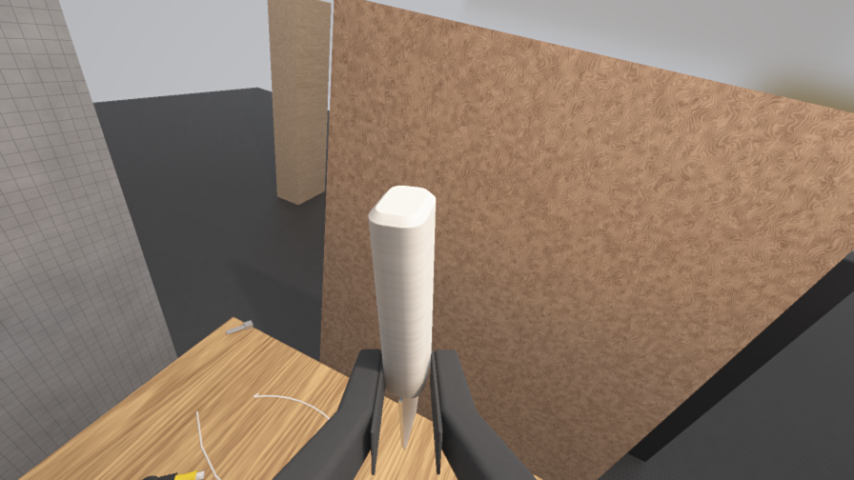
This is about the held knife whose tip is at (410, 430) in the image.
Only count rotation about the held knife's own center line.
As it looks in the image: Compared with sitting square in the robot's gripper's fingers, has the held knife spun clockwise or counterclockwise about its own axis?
clockwise
